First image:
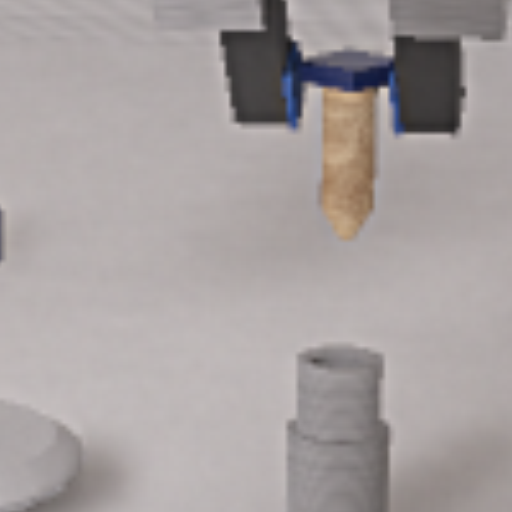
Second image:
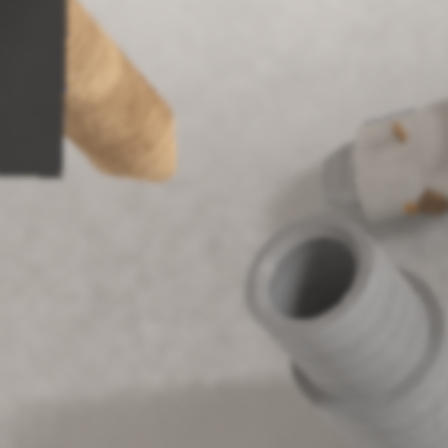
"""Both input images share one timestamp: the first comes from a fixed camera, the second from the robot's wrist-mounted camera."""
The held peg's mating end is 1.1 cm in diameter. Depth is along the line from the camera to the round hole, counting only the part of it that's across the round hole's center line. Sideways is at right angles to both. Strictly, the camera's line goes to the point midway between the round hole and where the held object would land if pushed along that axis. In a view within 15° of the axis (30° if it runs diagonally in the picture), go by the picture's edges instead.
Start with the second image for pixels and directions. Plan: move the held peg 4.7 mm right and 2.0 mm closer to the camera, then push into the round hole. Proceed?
Yes. It's already straight, so go ahead.
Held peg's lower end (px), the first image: (346, 237)
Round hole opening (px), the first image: (340, 358)
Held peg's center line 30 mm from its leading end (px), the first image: (350, 97)
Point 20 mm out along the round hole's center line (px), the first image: (342, 266)
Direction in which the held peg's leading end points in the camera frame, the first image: [0.02, 0.95, 0.30]
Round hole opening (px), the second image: (306, 272)
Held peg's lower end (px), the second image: (164, 171)
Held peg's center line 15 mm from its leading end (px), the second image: (90, 90)
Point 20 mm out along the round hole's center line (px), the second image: (223, 177)
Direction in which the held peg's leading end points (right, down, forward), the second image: [0.60, 0.66, 0.46]
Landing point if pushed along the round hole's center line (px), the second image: (270, 287)
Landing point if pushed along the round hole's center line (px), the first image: (343, 351)
